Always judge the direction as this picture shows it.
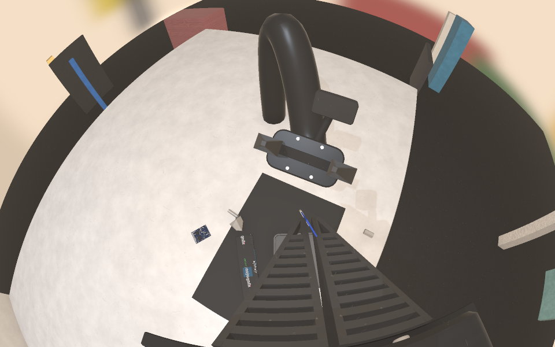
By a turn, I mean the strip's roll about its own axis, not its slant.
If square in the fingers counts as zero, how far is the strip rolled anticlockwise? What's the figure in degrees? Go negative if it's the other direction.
30
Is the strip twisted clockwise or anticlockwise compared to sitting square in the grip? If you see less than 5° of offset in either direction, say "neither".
Anticlockwise
